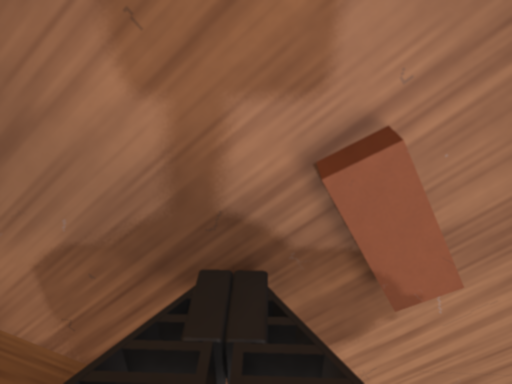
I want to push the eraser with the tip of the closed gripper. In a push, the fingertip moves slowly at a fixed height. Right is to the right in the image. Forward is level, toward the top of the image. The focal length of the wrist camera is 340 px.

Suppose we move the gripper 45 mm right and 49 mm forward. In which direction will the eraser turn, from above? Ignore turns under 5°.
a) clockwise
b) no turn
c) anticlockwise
a

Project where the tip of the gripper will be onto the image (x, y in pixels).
[411, 149]

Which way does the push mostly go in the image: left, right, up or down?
right

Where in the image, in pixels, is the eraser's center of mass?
[392, 226]

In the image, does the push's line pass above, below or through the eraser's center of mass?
Above it

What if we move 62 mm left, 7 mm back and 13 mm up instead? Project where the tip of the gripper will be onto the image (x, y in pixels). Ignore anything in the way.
[26, 336]
